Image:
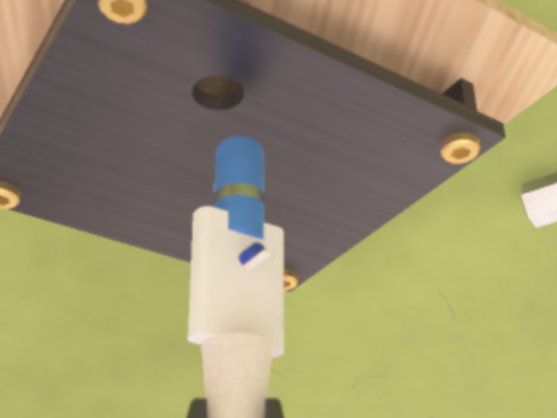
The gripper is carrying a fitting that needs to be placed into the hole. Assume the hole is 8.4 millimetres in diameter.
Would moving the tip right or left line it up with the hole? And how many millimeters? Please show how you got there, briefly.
Tip at (240, 148), hole at (218, 93)
Gap along the axis ≈ 7.2 mm
Pushed straight in, it lands at (240, 112)
Its miss has a component of 23.2 px right
Scale that way ≈ 6.2 px/mm
Offset = 23.2 / 6.2 = 3.7 mm
=> 3.7 mm left
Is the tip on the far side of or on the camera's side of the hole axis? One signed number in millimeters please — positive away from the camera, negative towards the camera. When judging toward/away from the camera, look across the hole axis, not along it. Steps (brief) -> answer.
Tip at (240, 148), hole at (218, 93)
Gap along the axis ≈ 7.2 mm
Pushed straight in, it lands at (240, 112)
Its miss has a component of 18.6 px away from the camera
Scale that way ≈ 4.06 px/mm
Offset = 18.6 / 4.06 = 4.6 mm
=> +4.6
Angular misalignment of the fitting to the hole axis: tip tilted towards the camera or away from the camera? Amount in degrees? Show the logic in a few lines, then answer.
Tip at (240, 148)
30 mm back along its center line: (237, 322)
If it were straight, that would be at (237, 317)
The difference has a component of 4.8 px away from the camera
At about 3.02 px/mm, that's 4.8 / 3.02 = 1.6 mm
Its tail end leans asin(1.6 / 30) = 3° that way, so its tip points towards the camera
=> 3° towards
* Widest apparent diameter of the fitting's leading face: 42 px
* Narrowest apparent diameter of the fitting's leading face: 24 px
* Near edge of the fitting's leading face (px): (240, 136)
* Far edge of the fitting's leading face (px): (239, 160)
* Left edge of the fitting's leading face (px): (219, 147)
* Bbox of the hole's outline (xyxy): [191, 75, 244, 110]
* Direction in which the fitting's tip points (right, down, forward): [0.00, -0.90, 0.43]
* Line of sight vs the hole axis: 49°
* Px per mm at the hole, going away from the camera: 4.2
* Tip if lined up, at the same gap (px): (216, 129)
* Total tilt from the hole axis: 3°
